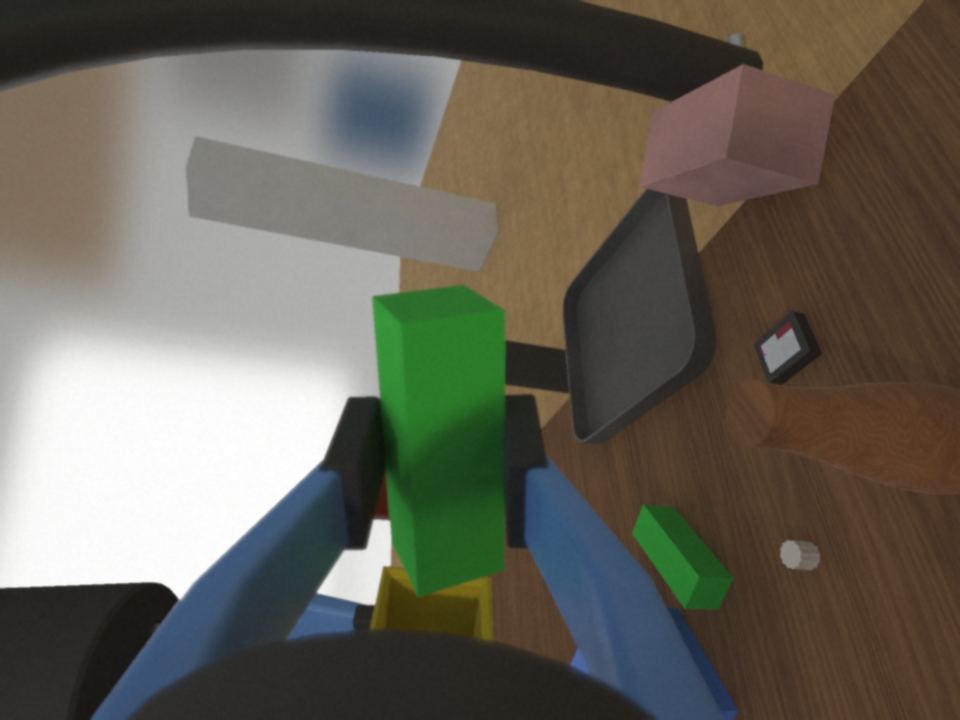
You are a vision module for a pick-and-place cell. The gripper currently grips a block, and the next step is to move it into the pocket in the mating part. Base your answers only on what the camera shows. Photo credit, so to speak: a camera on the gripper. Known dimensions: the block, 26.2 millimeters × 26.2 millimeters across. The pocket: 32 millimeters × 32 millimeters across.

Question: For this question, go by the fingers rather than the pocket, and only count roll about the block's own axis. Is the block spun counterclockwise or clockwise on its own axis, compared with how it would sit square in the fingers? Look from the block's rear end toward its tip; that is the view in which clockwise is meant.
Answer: counterclockwise
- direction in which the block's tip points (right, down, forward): [0.01, 0.92, 0.38]
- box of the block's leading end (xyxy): [391, 521, 504, 598]
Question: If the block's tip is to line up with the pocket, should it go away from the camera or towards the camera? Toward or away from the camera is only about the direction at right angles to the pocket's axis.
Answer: away
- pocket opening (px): (433, 611)
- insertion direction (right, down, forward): [-0.13, 0.92, 0.36]
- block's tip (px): (445, 556)
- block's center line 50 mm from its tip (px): (439, 405)
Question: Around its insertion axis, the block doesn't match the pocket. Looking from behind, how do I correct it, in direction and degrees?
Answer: Clockwise by 23.1°
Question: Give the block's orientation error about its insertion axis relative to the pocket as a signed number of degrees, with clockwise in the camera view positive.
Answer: -23.1°
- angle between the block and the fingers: 91.8 deg
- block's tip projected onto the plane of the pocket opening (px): (435, 628)
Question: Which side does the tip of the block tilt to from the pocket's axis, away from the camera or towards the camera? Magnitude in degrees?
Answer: away, 1.1 deg
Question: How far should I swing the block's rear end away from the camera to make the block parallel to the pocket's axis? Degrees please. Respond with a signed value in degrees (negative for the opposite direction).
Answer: 1.1
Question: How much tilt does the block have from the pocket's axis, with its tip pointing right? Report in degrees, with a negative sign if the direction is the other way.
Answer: 8.3
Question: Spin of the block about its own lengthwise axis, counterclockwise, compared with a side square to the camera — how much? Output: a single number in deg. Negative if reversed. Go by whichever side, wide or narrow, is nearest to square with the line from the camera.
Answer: 19.1
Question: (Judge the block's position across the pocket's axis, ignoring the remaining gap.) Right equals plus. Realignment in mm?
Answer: -1.4 mm
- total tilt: 8.4 deg
